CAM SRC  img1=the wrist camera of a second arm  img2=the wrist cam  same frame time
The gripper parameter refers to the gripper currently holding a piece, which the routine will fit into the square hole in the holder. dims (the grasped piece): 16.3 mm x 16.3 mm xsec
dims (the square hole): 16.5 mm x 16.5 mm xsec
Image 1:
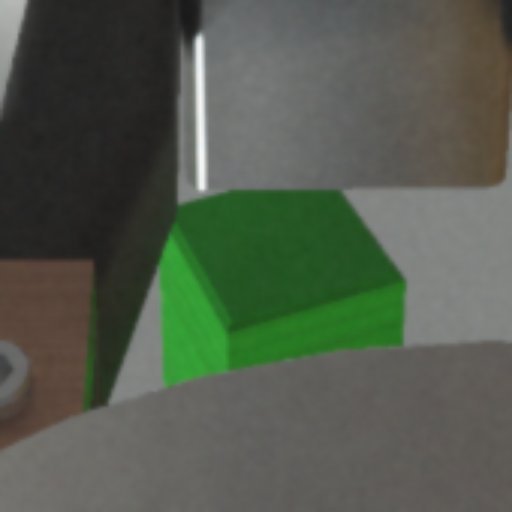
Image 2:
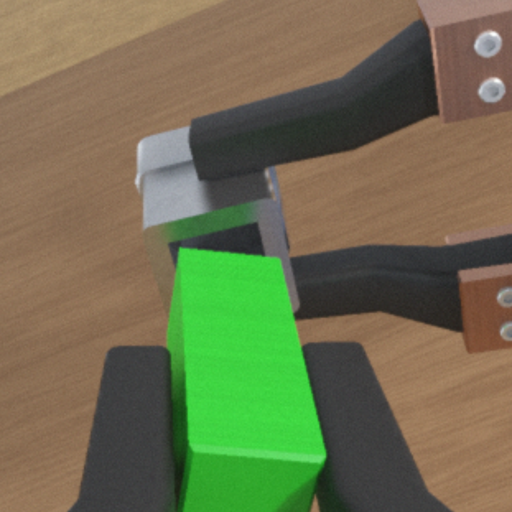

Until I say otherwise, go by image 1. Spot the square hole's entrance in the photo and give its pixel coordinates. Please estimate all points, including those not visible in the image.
[335, 91]
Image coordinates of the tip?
[278, 238]
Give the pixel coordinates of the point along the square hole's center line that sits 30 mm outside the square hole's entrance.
[329, 364]
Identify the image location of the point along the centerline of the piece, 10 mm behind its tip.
[277, 326]
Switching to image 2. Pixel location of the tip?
[221, 294]
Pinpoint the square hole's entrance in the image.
[222, 271]
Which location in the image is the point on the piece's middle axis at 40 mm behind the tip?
[240, 453]
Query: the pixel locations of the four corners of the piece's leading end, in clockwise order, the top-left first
[183, 249], [274, 259], [258, 335], [171, 327]
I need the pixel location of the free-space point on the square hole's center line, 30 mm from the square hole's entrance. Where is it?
[234, 367]
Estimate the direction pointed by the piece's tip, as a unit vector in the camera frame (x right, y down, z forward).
[0.00, -0.52, 0.85]
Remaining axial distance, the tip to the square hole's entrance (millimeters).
15.5 mm
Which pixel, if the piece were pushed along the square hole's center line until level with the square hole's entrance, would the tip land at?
[216, 249]
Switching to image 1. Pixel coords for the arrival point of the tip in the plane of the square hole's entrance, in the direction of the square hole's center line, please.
[279, 91]
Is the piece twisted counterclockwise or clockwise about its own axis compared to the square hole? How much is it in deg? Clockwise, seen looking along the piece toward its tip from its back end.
Clockwise, 22°
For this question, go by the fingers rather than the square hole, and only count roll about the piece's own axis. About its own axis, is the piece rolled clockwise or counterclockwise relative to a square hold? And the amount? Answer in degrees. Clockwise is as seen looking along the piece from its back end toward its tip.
Clockwise, 8°
